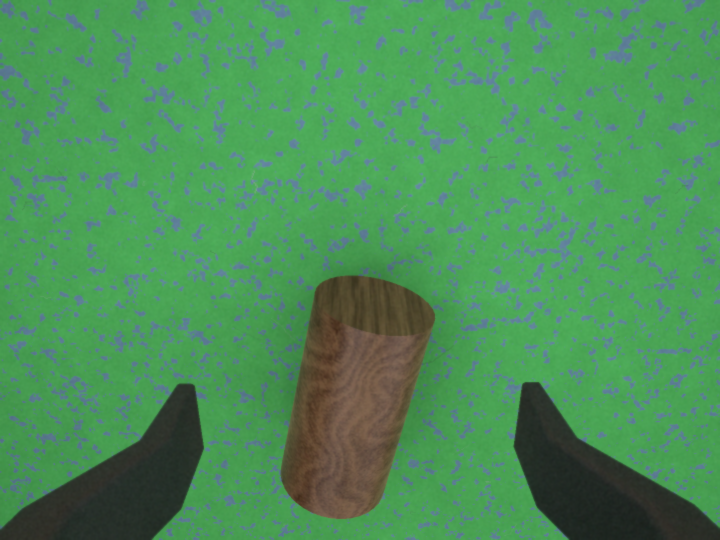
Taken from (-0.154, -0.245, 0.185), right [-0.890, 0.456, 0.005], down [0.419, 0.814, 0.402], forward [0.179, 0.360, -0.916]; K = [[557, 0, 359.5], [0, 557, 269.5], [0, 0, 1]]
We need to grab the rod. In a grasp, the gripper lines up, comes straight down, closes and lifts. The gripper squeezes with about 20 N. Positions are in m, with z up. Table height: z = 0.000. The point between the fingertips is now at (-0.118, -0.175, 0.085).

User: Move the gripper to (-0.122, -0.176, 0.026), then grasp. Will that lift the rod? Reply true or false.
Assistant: false
